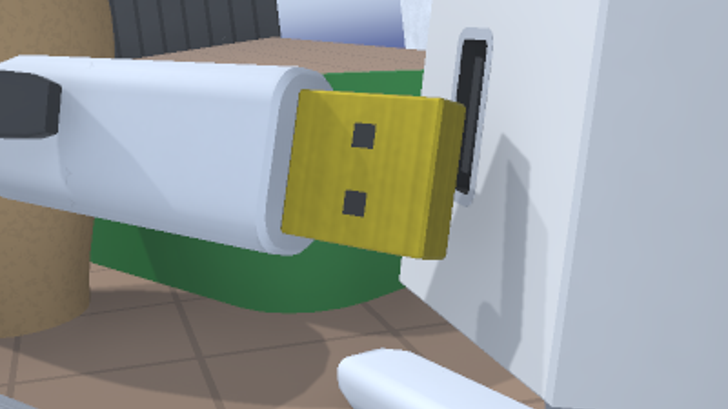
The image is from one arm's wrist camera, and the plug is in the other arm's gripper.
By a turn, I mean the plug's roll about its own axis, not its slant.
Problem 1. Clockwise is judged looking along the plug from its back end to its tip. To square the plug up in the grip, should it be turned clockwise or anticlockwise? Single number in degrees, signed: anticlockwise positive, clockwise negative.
1
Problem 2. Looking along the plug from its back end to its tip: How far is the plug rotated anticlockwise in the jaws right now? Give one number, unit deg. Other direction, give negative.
-1
